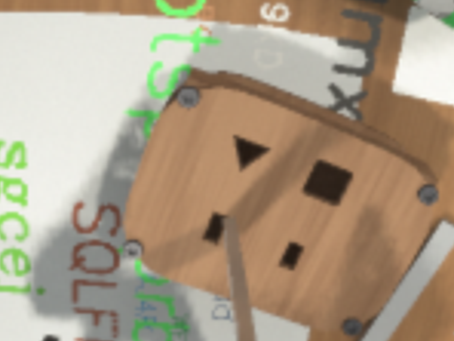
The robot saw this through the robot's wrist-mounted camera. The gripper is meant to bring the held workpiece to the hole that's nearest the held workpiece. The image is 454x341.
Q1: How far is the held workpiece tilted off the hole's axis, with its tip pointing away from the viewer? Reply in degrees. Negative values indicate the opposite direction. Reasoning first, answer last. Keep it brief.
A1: If it were straight, the held workpiece would be seen about 25° from end-on
It's seen about 27° from end-on
Its rear end leans 27 - 25 = 2° away from the viewer, so its tip points toward the viewer
So: -2

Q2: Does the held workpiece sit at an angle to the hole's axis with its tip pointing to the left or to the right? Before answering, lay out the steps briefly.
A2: Tip at [229, 229]
30 mm back along its center line: [238, 290]
If it were straight, that would be at [224, 286]
The difference has a component of 14.5 px to the right
At about 4.58 px/mm, that's 14.5 / 4.58 = 3.2 mm
Its rear end leans asin(3.2 / 30) = 6° that way, so its tip points to the left
So: left
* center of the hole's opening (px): [215, 228]
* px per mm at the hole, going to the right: 3.9
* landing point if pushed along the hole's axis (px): [229, 229]
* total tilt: 6 degrees
